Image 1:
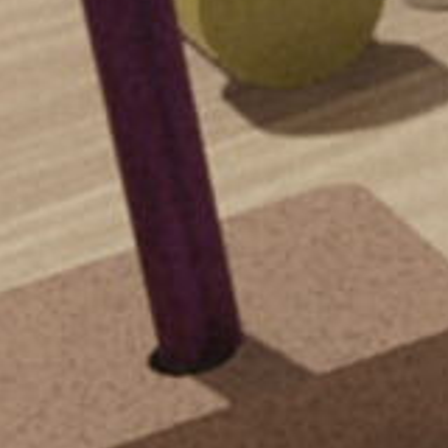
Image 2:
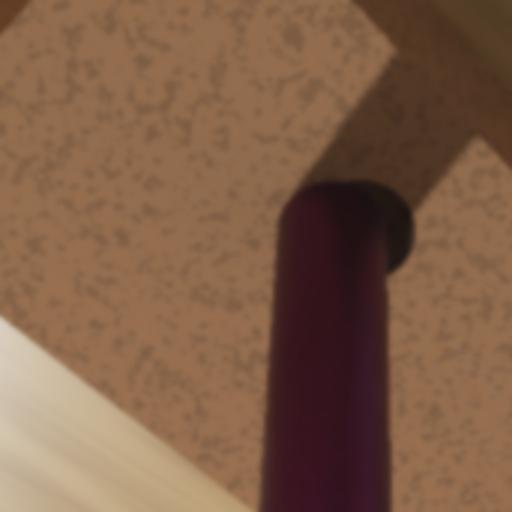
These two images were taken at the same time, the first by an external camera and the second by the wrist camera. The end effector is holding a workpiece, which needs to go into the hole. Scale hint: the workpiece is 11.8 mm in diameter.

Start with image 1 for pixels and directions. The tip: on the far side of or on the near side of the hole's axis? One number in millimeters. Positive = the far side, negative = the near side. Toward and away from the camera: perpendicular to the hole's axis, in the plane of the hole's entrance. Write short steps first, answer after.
Image 1: tip at (201, 342), hole at (191, 354)
Image 2: tip at (332, 231), hole at (359, 232)
Let g be the gap along the axis, d the offset away from image 1's camera, and s the offset to the right in image 1
s ≈ 1.6 mm
In image 1 it looks 1.3 mm out along the axis: 0.88 g + 0.47 d = 1.3
In image 2 it looks -2.9 mm across the axis (right is positive): -0.87 d - 0.49 s = -2.9
Solving: g = 0.2 mm, d = 2.4 mm
Final answer: +2.4
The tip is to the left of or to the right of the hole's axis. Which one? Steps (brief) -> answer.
Tip at (201, 342), hole at (191, 354)
Gap along the axis ≈ 0.1 mm
Pushed straight in, it lands at (201, 343)
Its miss has a component of 11.8 px right
Scale that way ≈ 7.44 px/mm
Offset = 11.8 / 7.44 = 1.6 mm
Final answer: Right
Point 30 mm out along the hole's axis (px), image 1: (148, 153)
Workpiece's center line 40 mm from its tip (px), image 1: (143, 73)
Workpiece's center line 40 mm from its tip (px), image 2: (326, 472)
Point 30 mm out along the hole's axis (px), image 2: (358, 404)
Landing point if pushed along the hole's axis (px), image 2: (332, 231)
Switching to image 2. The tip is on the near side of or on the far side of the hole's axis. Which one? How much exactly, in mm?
Near side, 0.1 mm
